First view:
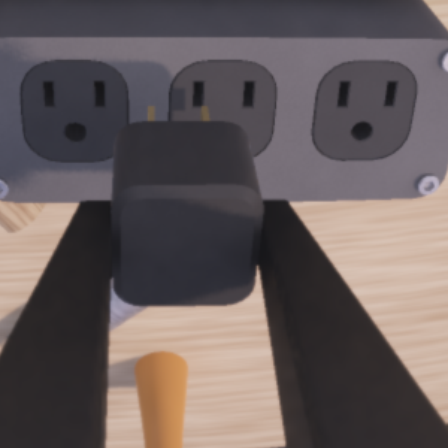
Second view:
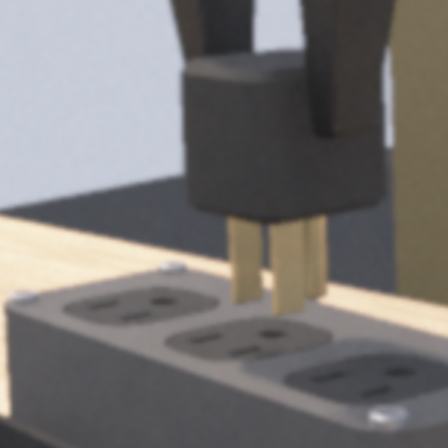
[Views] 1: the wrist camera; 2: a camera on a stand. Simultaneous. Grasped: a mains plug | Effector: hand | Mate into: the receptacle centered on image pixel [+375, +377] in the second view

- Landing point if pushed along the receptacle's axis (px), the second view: [291, 349]
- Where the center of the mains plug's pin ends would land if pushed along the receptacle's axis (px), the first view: [175, 117]
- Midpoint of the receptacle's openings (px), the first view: [74, 113]
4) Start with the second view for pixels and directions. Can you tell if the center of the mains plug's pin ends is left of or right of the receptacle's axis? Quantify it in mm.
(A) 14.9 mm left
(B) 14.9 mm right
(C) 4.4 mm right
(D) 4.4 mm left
A
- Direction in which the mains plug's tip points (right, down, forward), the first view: [0.00, -0.46, 0.89]
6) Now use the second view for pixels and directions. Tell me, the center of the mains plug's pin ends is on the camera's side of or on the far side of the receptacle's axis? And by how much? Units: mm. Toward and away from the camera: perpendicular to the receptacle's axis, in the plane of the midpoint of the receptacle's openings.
Far side, 20.7 mm
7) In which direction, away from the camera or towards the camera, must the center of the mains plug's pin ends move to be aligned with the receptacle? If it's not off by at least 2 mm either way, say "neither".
Towards
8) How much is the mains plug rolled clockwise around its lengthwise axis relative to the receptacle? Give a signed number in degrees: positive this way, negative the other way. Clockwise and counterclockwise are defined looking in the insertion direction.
0.0
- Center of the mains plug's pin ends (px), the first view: [177, 135]
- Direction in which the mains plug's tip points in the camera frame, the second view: [0.04, 1.00, 0.09]
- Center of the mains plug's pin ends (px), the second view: [290, 302]
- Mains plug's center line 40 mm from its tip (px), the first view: [185, 237]
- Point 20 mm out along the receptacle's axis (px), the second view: [371, 266]
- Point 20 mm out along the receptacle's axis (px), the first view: [69, 155]
